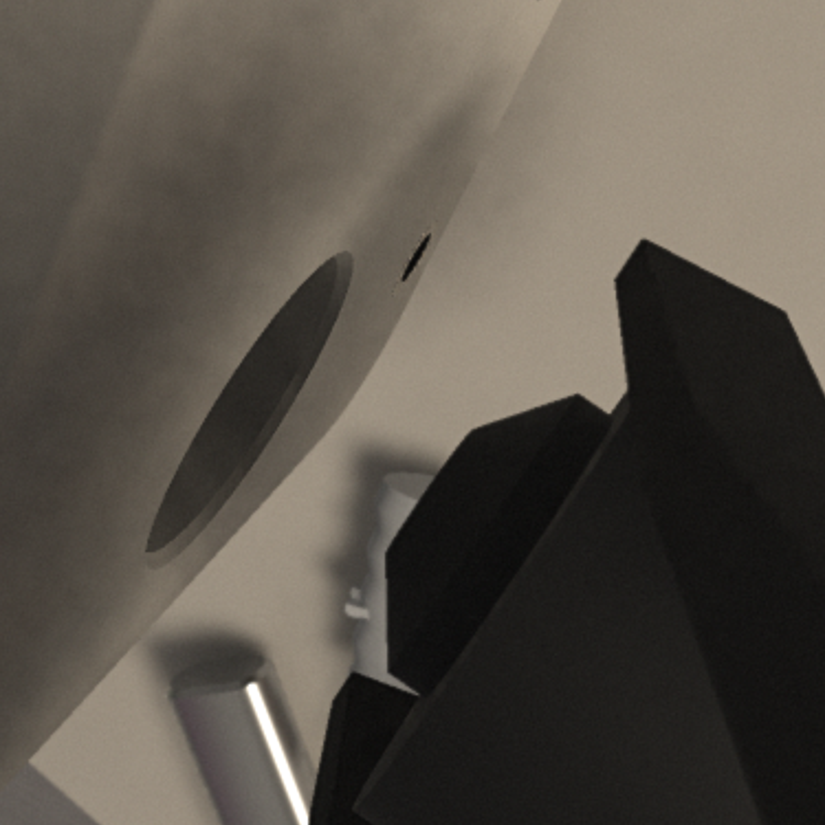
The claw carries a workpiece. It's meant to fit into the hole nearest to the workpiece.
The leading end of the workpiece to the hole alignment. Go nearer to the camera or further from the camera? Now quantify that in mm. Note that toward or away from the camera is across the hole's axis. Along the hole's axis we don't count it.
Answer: 1.8 mm nearer

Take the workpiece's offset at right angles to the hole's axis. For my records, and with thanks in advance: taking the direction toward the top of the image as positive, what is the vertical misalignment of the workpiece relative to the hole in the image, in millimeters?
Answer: +1.2 mm

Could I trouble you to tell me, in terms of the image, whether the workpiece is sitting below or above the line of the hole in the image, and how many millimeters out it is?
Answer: Above, 1.2 mm

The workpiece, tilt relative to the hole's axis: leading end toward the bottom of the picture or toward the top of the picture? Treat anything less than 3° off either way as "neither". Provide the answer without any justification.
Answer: Up

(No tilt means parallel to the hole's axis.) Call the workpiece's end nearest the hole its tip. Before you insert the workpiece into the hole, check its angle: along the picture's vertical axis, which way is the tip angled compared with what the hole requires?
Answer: Up
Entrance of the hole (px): (255, 408)
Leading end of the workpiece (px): (429, 490)
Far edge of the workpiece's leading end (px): (432, 492)
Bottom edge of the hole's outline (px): (161, 558)
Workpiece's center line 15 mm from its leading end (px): (577, 592)
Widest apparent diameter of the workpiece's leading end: 152 px
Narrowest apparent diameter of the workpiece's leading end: 7 px
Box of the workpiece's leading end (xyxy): [385, 429, 472, 553]
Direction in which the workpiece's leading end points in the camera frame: [-0.83, -0.56, 0.01]
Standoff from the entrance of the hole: 15.7 mm
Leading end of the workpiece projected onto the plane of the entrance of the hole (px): (267, 397)
